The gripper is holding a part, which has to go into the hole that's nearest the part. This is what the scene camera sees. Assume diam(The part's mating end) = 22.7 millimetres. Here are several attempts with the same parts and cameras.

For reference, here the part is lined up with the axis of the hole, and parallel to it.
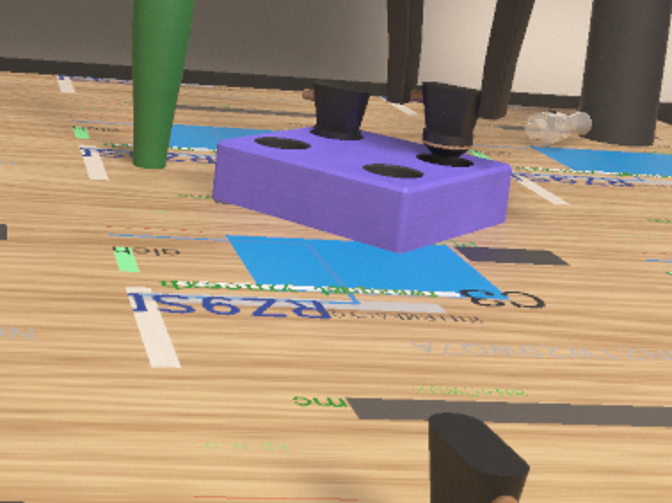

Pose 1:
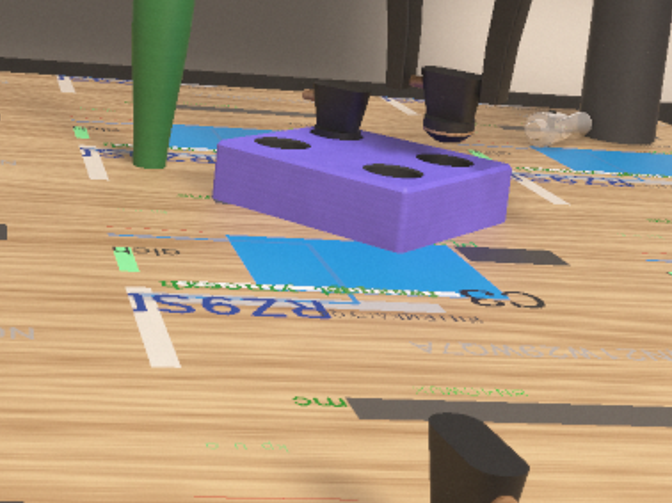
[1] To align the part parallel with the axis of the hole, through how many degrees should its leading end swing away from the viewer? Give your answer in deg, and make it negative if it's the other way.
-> -4
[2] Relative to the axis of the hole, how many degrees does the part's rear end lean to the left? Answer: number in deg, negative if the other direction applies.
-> 2
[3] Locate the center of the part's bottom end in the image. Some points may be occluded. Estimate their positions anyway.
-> (447,139)

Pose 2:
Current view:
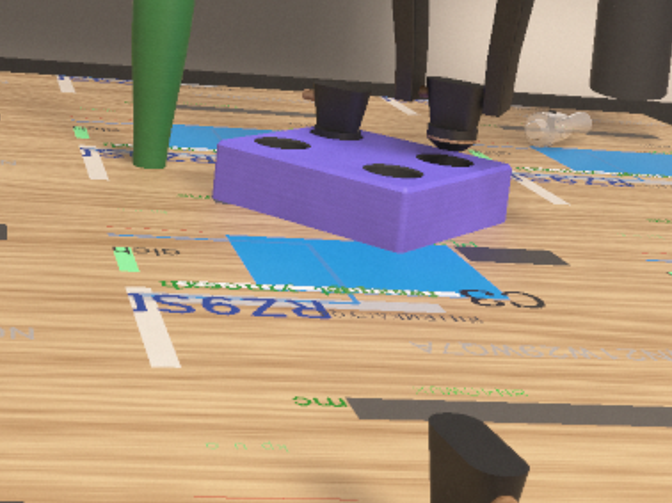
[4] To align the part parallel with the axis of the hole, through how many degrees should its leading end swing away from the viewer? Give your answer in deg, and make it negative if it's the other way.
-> 0
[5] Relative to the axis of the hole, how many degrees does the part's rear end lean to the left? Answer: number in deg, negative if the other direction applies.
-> 0
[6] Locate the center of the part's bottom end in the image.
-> (450,148)

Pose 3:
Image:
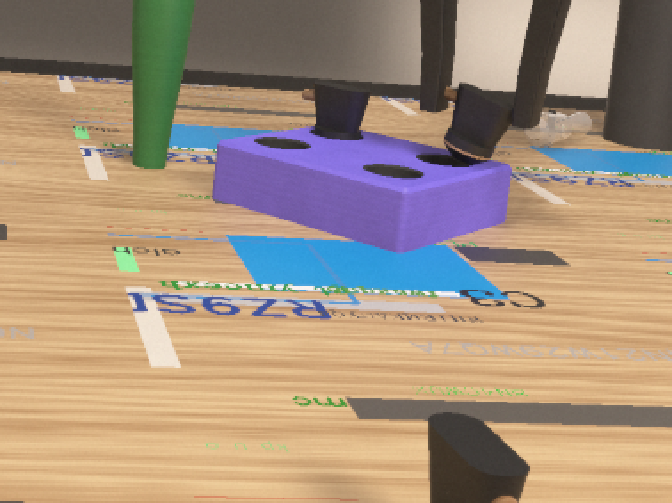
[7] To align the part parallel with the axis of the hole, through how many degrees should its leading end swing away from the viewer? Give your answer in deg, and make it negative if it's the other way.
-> -4
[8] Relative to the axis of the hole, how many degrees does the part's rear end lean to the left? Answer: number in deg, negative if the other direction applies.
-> -15
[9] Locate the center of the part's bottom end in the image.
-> (463,158)

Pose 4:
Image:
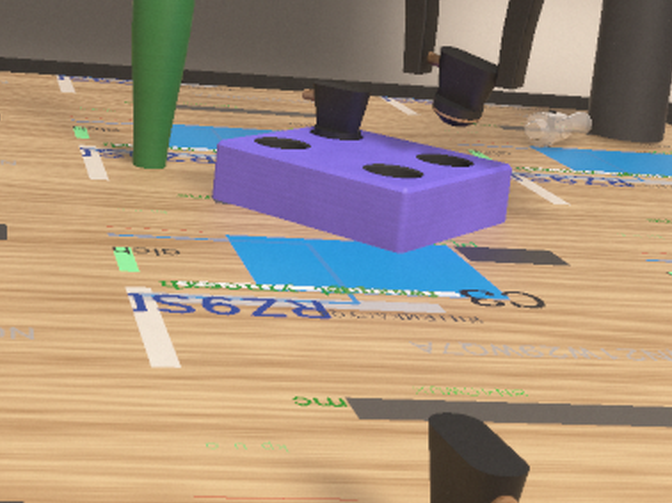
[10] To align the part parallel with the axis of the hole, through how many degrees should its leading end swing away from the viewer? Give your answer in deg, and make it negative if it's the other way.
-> -12
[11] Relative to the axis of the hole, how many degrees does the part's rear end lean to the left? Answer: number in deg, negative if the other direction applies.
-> -8
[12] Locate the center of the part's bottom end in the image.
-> (453,121)

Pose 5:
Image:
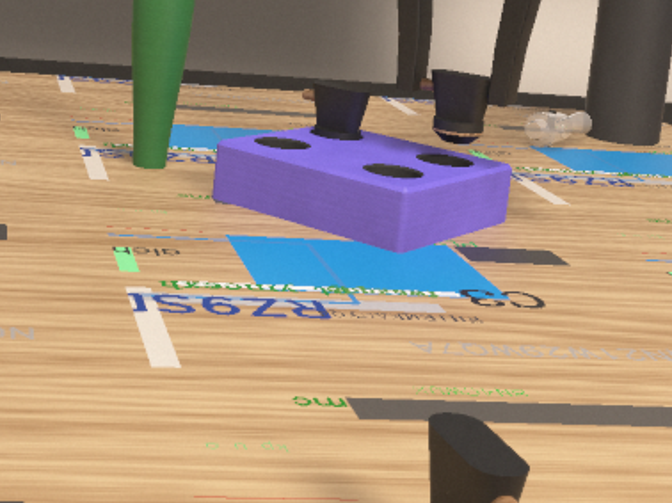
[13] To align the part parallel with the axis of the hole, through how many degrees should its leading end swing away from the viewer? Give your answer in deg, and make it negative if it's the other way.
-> 0
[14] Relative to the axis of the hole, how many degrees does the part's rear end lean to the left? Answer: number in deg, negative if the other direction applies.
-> 1
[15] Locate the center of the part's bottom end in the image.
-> (456,141)
